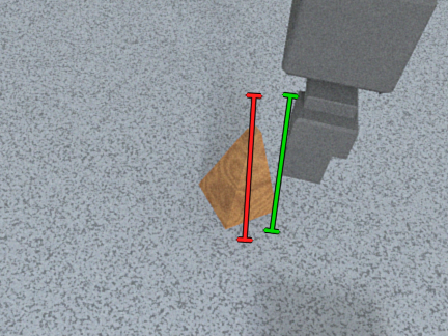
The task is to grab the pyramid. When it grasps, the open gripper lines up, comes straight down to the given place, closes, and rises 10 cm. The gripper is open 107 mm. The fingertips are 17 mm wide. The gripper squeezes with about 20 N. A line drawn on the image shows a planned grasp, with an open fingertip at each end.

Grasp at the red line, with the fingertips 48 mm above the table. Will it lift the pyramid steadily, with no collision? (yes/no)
yes
